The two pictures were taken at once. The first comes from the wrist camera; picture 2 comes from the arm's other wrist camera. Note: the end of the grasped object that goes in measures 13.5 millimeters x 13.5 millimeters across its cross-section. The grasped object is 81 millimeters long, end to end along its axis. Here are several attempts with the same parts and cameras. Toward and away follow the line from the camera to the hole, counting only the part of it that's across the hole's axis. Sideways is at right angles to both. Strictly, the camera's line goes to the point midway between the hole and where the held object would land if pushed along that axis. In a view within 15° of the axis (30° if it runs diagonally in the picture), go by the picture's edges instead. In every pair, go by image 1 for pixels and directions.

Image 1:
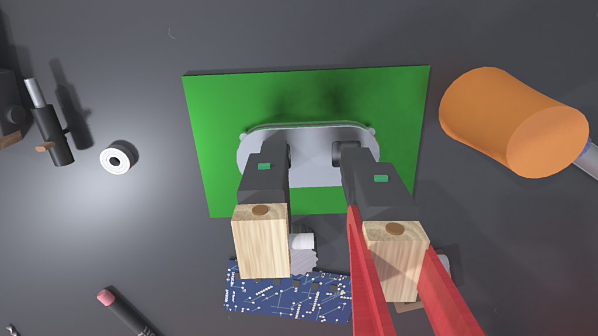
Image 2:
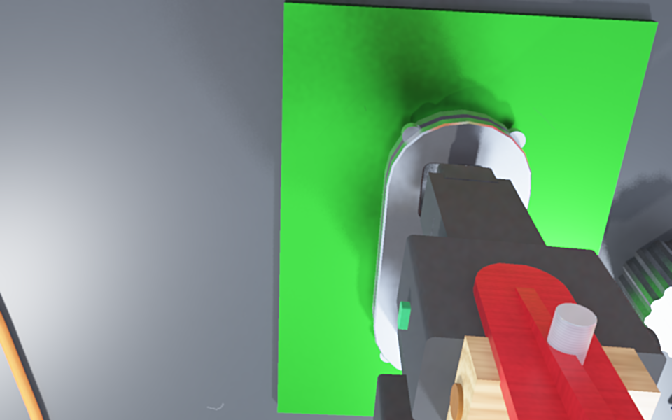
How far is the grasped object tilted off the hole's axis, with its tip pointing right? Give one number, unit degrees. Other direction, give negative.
0

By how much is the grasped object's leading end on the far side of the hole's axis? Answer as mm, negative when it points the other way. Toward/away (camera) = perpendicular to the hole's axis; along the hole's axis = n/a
2.1

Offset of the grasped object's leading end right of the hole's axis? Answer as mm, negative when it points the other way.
2.5
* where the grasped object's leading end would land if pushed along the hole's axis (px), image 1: (351,156)
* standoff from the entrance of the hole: 4.5 mm

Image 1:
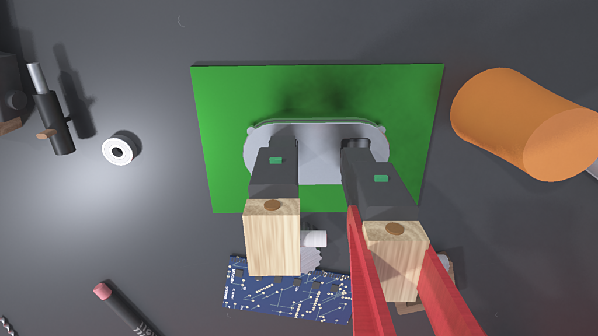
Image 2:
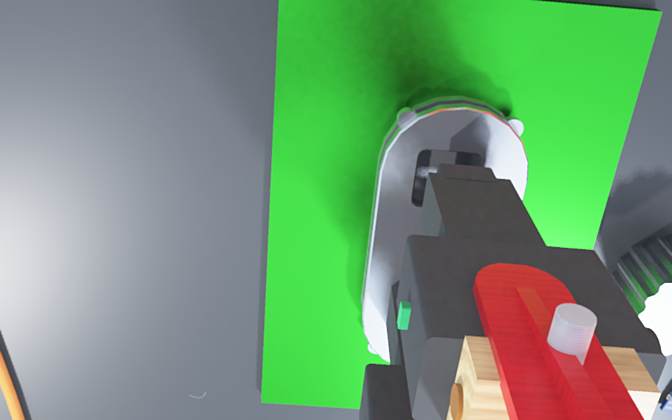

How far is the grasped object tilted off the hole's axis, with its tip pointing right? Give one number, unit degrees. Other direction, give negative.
0

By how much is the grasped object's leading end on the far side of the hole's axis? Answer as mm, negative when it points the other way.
2.8

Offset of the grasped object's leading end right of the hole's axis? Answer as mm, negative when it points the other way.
-2.5
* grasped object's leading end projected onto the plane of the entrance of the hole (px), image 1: (352,158)
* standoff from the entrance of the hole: 2.0 mm
